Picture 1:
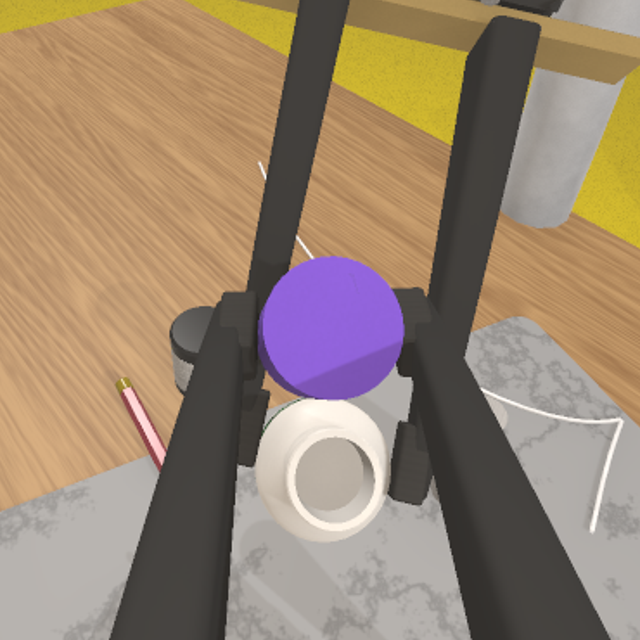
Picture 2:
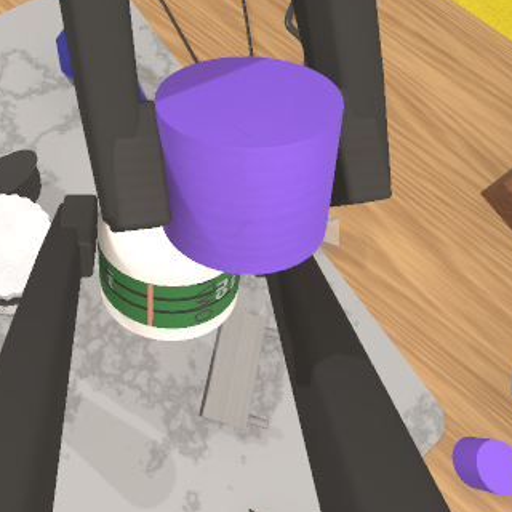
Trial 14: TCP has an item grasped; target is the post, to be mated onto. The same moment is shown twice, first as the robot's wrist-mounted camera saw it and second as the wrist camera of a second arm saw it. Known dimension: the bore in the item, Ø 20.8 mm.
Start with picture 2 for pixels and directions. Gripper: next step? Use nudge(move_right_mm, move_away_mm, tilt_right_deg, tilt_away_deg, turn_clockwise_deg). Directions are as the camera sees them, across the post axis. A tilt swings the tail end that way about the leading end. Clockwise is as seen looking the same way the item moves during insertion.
nudge(-13.0, 25.7, 3, 0, 0)
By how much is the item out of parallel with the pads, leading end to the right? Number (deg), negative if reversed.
7
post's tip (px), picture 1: (335, 479)
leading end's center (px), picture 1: (316, 336)
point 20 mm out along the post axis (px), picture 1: (348, 493)
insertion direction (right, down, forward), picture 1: [-0.06, 0.27, 0.96]
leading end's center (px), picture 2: (241, 215)
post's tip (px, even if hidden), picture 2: (173, 129)
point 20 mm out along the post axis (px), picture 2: (176, 36)
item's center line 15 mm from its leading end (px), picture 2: (245, 136)
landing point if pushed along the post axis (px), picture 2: (241, 220)
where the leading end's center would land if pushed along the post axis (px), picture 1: (316, 336)
